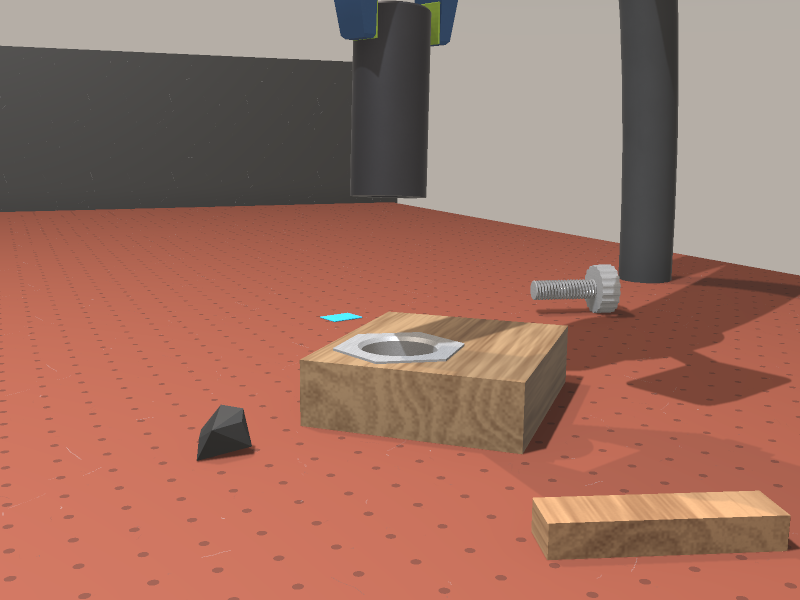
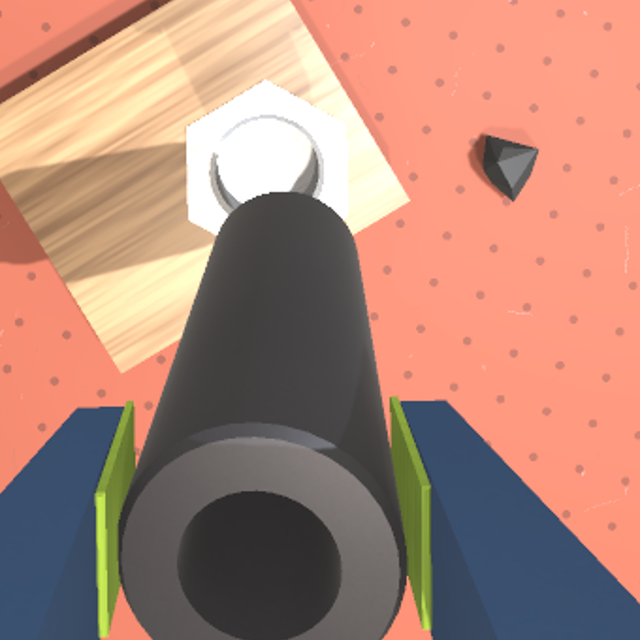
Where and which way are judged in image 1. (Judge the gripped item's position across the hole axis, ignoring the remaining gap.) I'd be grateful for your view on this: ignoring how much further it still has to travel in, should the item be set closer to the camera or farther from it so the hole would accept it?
closer
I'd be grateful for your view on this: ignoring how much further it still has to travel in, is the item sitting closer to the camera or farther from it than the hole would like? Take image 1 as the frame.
farther
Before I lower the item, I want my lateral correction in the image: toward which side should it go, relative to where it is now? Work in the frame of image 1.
The right.
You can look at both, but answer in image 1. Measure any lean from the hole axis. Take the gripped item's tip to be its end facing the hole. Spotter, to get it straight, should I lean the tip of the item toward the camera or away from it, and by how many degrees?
Away from the camera, 6°
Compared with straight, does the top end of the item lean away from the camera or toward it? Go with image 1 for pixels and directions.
away
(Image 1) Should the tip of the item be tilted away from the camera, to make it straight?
Yes
